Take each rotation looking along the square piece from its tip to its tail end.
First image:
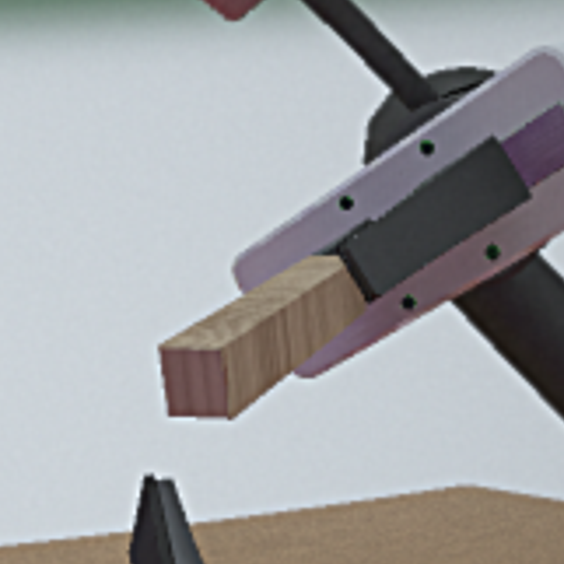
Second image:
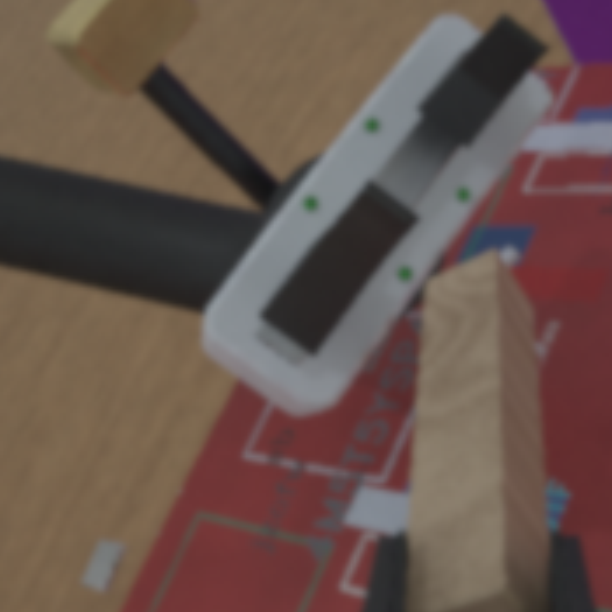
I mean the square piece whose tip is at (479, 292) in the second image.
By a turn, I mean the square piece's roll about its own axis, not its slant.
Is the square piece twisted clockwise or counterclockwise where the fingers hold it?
clockwise
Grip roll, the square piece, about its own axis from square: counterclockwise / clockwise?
clockwise
